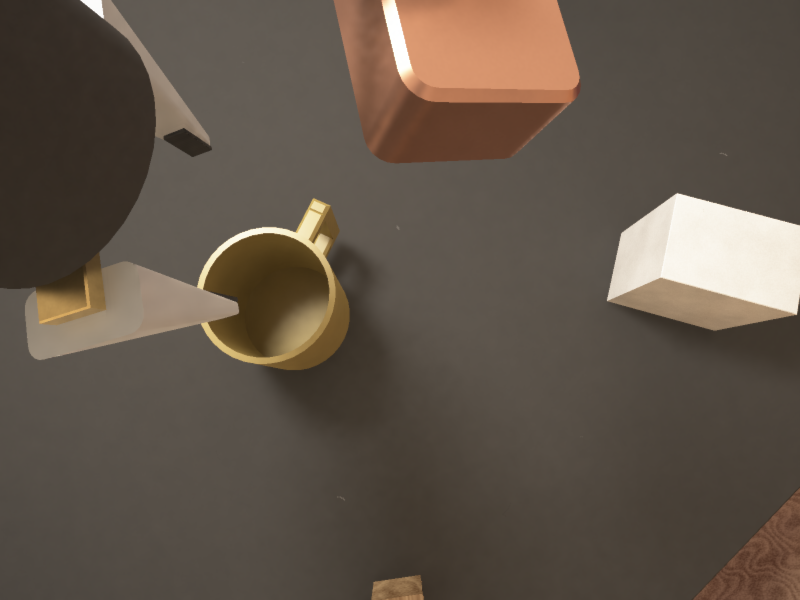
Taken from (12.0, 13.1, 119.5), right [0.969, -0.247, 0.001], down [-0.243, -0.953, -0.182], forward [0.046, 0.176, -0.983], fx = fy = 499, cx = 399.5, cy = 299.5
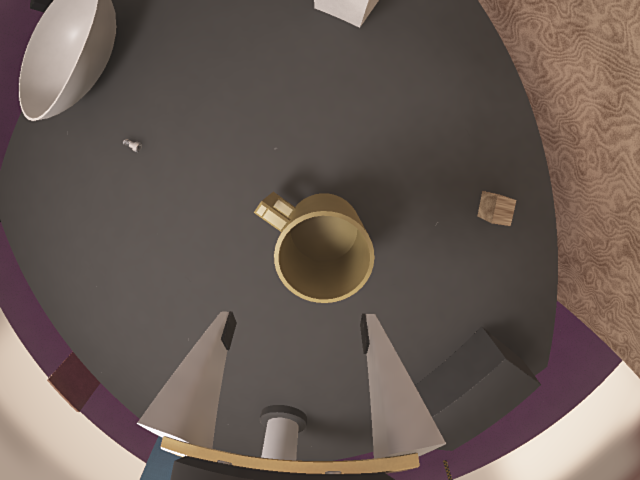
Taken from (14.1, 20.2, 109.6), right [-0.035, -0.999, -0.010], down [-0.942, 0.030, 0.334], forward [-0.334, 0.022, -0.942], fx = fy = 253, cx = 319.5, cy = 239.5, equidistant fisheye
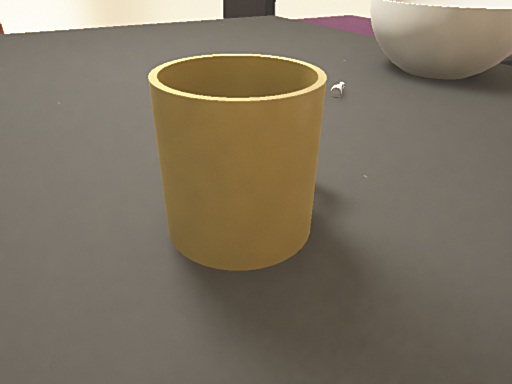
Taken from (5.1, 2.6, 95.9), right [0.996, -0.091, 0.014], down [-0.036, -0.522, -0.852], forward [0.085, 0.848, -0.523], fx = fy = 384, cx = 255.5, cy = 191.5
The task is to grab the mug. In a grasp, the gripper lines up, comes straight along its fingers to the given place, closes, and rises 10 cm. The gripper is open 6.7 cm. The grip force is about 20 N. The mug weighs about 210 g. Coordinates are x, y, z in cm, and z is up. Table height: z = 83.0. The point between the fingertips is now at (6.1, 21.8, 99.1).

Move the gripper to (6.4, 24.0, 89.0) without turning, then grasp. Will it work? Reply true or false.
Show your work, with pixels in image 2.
Open fingertips: (246, 245) and (320, 245)
Their height above the table: 6.0 cm
Way in: clear.
The fingers overlap it by 2.6 cm from their tips.
Width at the pads: 0.4 cm
Once gripped, the pads press on it head-on.
Weight: about 210 g
Center of mass: (319, 236)
The pads can hold that.
Answer: true

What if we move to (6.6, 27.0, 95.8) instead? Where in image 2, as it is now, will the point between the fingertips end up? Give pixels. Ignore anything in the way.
(222, 280)

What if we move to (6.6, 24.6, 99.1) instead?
(243, 310)

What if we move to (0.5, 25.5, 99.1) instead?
(249, 382)

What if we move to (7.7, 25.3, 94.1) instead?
(251, 254)

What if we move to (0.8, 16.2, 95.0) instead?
(379, 338)

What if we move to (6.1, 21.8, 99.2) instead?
(296, 321)

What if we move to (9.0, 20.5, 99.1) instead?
(320, 269)

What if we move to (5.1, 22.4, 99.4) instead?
(287, 337)
